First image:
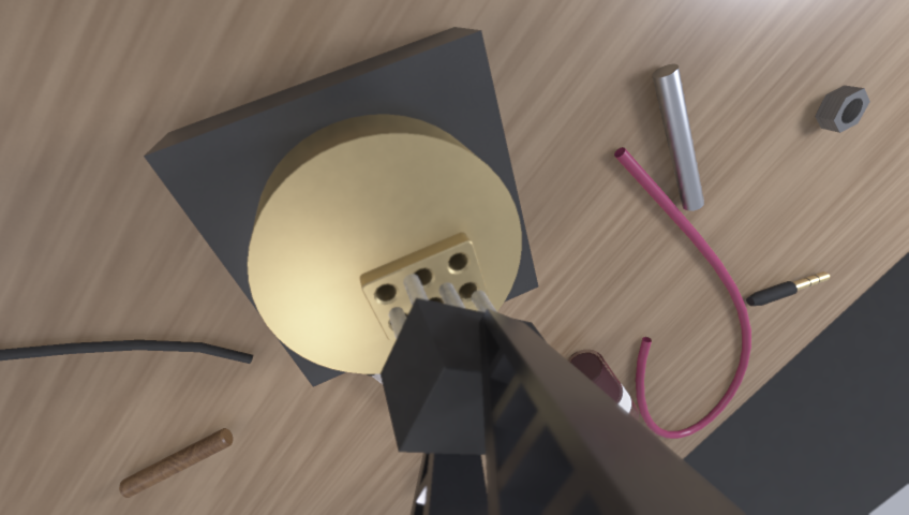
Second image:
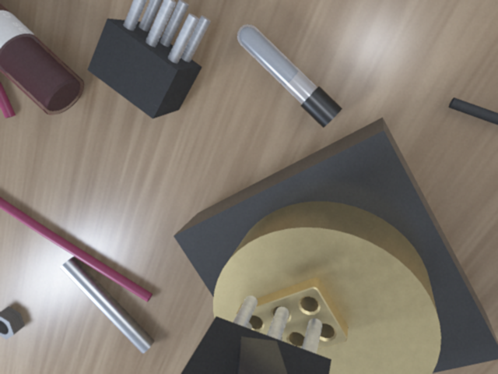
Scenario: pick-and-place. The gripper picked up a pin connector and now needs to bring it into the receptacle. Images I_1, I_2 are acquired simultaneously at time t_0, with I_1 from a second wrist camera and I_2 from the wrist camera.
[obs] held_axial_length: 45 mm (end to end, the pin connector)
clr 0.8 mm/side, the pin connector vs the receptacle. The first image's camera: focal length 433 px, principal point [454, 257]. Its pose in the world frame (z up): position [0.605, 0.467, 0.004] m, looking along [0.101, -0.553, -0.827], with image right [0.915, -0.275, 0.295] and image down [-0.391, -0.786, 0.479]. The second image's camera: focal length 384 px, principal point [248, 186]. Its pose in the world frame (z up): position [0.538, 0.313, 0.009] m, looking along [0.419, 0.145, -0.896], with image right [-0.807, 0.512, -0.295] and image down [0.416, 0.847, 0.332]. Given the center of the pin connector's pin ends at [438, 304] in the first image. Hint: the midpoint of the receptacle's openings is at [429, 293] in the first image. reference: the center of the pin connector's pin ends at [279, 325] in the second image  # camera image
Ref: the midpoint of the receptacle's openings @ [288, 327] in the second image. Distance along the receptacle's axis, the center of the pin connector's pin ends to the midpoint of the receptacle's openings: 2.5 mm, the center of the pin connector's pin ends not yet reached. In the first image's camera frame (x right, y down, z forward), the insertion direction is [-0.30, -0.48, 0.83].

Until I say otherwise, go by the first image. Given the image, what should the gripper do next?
Turn the pin connector 42° anticlockwise, as seen from its tail end. Move the pin connector 0.0011 m to the left and 0.0037 m nearer to the camera. Then guide it straight in.
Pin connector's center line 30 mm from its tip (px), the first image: [470, 371]
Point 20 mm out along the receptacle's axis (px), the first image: [446, 332]
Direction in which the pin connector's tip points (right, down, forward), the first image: [-0.31, -0.49, 0.82]
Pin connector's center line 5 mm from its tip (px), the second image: [276, 334]
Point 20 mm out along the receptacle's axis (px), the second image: [276, 368]
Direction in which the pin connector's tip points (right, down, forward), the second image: [0.31, -0.32, 0.89]
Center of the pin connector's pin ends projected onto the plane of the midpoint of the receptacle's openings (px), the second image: [281, 320]
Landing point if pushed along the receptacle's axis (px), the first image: [436, 300]
